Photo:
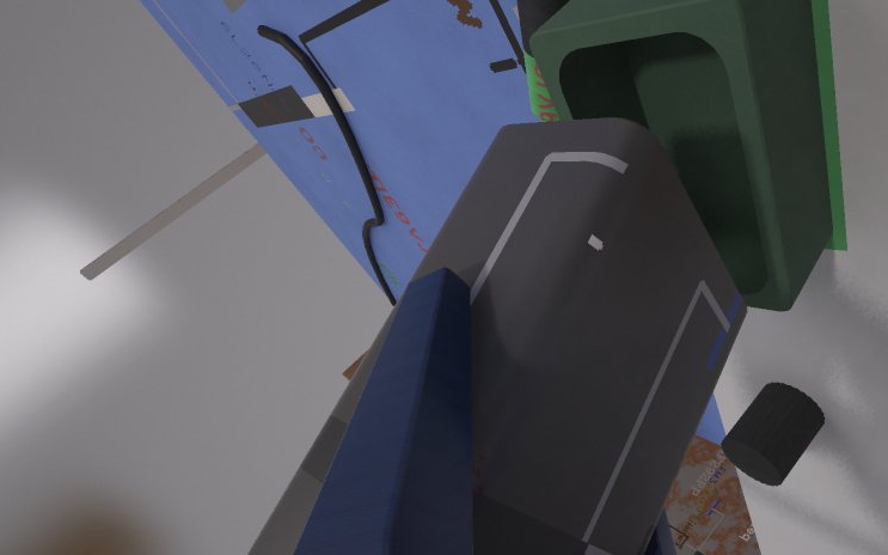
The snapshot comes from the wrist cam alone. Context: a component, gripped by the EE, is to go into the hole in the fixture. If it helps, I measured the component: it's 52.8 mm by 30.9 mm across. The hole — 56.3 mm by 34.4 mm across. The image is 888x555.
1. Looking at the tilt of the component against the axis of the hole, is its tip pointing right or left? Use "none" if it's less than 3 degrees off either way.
left

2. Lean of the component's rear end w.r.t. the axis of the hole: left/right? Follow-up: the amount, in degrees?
right, 10 degrees

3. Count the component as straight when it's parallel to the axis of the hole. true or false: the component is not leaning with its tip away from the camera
true

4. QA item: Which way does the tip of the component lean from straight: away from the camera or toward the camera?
The tip leans 10° toward the camera.

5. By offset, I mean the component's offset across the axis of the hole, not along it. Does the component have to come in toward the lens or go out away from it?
out

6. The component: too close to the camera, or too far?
Too close

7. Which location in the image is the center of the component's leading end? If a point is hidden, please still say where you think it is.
(634, 229)

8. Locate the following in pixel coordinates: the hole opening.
(667, 184)

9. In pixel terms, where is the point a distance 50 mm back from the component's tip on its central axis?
(504, 489)

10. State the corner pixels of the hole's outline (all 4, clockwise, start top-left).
(546, 54), (718, 24), (773, 299), (637, 279)

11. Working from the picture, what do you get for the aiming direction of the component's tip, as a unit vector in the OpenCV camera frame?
[0.44, -0.87, 0.23]

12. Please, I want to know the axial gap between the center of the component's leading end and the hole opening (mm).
18 mm

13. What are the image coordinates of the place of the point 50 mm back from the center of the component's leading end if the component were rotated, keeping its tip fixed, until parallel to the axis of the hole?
(460, 455)

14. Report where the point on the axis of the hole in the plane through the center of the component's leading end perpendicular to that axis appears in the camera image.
(622, 243)

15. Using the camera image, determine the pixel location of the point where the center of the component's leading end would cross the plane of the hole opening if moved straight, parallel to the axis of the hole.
(680, 169)
